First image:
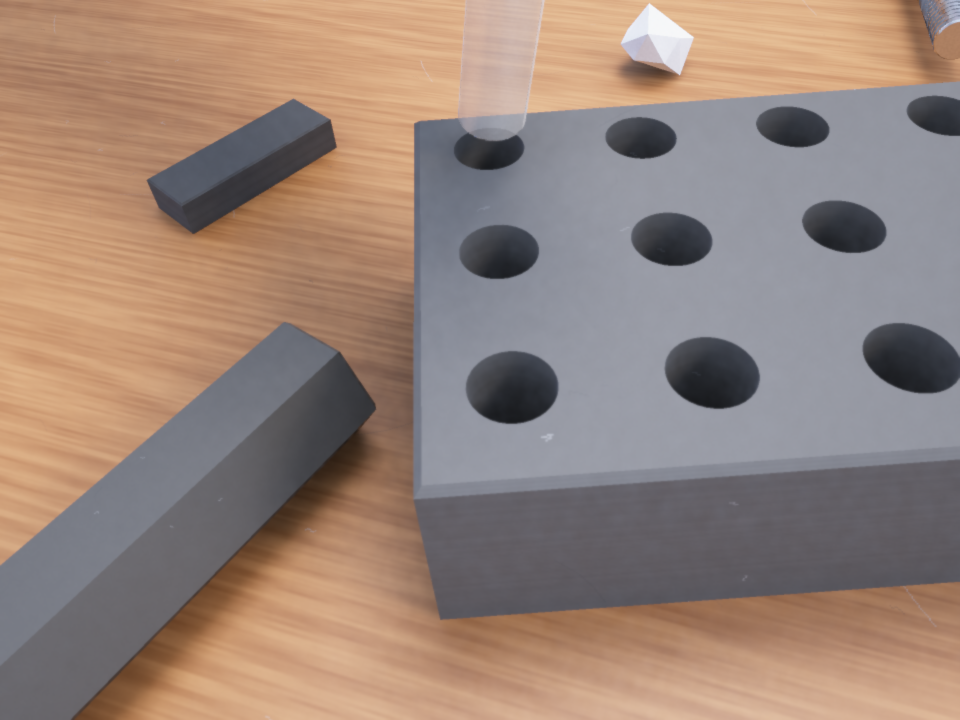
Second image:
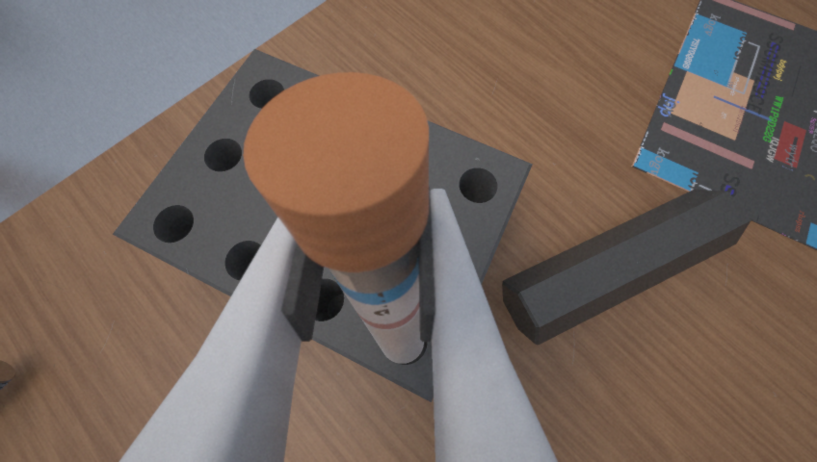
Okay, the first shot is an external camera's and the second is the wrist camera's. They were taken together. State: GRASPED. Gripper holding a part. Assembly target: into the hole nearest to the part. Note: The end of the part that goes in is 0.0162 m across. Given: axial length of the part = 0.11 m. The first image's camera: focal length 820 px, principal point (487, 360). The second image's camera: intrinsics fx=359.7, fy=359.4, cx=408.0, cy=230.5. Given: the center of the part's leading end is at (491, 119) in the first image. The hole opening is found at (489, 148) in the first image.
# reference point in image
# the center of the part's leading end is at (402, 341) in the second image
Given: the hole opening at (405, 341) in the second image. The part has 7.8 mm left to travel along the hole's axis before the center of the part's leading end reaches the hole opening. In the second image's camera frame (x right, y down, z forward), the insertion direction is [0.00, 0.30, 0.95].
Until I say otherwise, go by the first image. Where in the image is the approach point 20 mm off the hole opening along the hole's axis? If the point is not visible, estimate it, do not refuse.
(485, 74)
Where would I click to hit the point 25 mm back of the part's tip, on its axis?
(501, 28)
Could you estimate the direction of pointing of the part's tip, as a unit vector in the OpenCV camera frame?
[-0.08, 0.53, 0.84]
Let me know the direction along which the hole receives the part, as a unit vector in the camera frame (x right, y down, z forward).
[0.05, 0.65, 0.76]
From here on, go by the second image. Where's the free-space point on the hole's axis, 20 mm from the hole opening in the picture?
(404, 341)
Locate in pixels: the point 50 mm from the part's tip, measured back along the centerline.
(389, 302)
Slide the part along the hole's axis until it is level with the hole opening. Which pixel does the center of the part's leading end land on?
(402, 341)
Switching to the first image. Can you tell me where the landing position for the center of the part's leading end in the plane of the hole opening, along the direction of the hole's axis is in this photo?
(492, 147)
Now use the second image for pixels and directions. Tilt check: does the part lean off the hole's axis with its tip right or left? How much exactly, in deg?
Right, 3°
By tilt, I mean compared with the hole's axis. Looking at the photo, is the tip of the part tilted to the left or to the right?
To the right.
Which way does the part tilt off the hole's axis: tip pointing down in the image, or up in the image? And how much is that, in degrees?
Down, 10°
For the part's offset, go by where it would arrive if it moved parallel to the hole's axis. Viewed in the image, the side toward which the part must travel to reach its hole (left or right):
Right
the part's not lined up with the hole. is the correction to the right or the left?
to the right
